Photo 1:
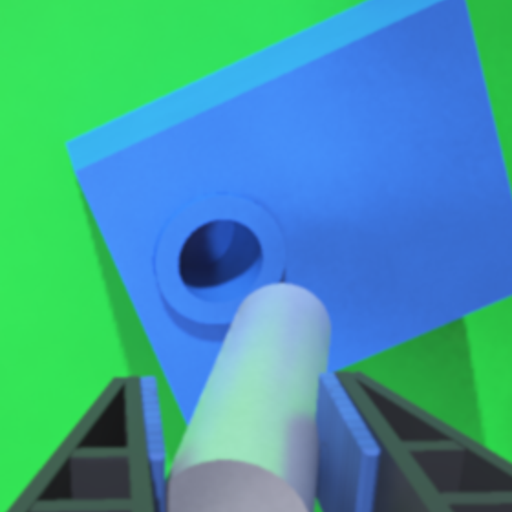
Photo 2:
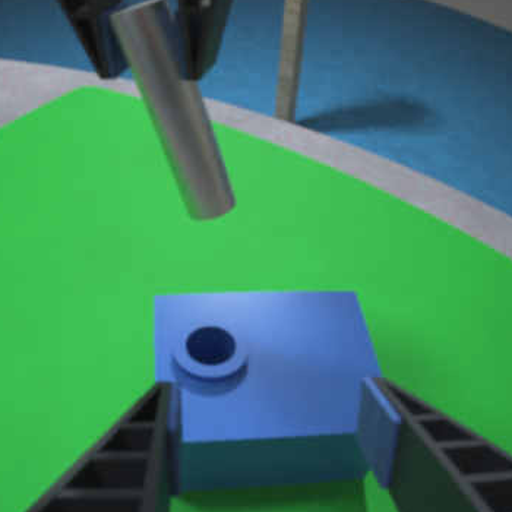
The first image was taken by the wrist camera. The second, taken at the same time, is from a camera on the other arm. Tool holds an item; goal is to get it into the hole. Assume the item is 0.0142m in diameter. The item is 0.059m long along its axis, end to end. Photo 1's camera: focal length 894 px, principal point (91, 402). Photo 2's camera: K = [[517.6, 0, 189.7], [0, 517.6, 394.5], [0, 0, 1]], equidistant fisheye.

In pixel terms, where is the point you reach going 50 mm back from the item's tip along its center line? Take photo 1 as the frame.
(242, 484)
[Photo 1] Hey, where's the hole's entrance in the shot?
(220, 261)
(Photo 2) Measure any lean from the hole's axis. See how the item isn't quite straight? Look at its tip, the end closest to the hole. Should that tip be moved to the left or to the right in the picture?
Left
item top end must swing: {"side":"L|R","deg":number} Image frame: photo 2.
{"side":"R","deg":18}
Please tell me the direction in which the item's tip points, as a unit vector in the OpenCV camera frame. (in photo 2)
[0.31, 0.62, 0.72]
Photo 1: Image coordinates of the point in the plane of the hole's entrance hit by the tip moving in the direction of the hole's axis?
(209, 239)
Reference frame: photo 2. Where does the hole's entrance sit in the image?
(210, 345)
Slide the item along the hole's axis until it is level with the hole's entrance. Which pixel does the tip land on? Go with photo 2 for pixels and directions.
(208, 333)
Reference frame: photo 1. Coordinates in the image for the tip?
(281, 330)
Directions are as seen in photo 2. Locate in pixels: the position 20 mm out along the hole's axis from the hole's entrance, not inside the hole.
(212, 306)
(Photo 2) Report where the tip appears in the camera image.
(212, 207)
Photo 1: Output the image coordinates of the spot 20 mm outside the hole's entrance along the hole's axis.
(242, 289)
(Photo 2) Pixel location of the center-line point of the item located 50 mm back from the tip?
(150, 39)
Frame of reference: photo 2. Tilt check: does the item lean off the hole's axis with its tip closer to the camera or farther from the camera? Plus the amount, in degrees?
closer, 7 degrees
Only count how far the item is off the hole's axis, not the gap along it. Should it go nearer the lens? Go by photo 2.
Yes
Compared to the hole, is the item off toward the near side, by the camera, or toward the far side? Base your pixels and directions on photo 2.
Toward the far side, 5 mm.
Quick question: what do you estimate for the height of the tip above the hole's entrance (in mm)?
56 mm
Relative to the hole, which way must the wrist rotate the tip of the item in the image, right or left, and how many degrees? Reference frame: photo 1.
Left, 19 degrees
